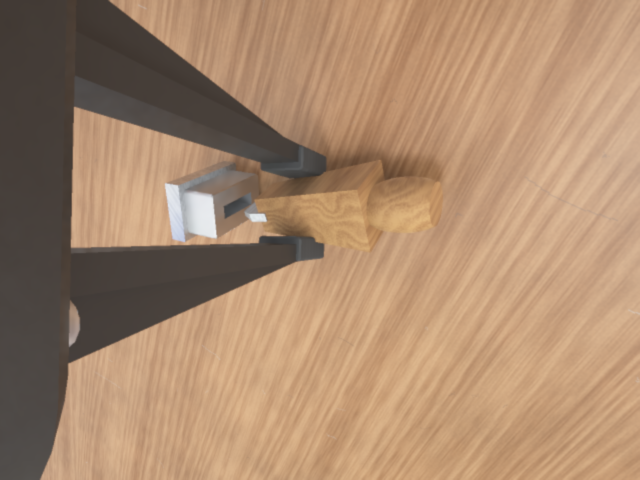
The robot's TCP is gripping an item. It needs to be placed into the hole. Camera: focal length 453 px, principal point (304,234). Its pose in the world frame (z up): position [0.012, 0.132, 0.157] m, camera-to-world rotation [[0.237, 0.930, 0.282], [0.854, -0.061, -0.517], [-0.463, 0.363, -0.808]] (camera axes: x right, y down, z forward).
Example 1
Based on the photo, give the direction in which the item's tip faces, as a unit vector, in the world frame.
[-0.08, -1.00, -0.01]
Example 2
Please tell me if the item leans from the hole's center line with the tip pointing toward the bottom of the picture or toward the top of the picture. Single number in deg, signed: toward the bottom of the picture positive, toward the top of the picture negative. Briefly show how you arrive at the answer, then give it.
Tip at (251,207)
50 mm back along its center line: (391,204)
If it were straight, that would be at (392,233)
The difference has a component of 28.0 px toward the top of the picture
At about 3.43 px/mm, that's 28.0 / 3.43 = 8.2 mm
Its tail end leans asin(8.2 / 50) = 9° that way, so its tip points toward the bottom of the picture
=> +9
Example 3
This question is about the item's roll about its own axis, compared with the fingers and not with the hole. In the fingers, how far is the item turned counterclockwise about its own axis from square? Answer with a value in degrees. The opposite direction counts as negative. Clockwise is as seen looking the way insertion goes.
+31
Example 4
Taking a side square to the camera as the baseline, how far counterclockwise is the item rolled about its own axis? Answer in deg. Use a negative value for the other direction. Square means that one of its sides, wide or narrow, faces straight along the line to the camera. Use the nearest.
+27
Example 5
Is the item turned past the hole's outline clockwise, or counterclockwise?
counterclockwise
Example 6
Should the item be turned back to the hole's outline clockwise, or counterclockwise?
clockwise
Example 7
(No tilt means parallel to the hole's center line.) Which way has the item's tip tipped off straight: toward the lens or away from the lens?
Away from the lens, by 5°.
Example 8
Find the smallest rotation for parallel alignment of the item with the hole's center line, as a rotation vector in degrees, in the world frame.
[-1, 0, -11]
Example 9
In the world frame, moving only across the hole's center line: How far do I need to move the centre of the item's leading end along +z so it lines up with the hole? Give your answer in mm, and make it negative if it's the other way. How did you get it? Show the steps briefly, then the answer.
Move toward the bottom of the picture ≈ 0.0 mm, along [0.88, -0.24, 0.41]
Move to the far side ≈ 0.2 mm, along [0.40, -0.11, -0.91]
z: 0.0 × 0.41 + 0.2 × -0.91 = -0.2 mm
=> -0.2
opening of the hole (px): (238,205)
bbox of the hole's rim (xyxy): [223, 192, 251, 219]
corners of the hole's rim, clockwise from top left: (223,206), (250,192), (251,204), (224,219)
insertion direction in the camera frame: [-0.89, -0.18, 0.43]
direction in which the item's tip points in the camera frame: [-0.87, -0.01, 0.50]
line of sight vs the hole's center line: 56°
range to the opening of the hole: 16.0 cm
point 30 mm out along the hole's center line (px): (315,219)
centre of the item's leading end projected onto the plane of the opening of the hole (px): (238,205)
